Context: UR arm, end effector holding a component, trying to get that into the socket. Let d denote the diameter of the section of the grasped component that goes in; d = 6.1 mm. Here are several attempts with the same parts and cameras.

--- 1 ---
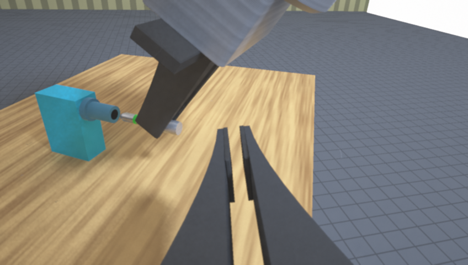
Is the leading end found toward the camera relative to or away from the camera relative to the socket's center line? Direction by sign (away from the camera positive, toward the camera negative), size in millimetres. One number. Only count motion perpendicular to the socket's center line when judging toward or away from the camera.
0.0
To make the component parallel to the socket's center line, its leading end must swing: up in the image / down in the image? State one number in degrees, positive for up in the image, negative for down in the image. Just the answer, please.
0
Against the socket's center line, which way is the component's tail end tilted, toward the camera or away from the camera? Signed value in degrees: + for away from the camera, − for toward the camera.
0
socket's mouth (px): (114, 114)
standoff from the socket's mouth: 5.4 mm

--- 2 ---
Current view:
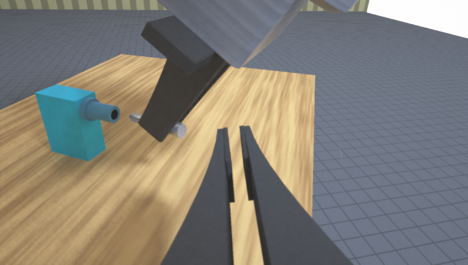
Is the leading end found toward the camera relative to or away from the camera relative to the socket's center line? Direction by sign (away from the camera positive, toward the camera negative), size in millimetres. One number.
-0.8
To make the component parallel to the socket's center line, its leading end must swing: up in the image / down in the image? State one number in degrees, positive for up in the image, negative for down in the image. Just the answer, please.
-3
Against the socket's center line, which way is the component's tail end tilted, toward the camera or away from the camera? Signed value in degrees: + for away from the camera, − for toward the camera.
-12
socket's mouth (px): (114, 114)
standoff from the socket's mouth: 12.8 mm
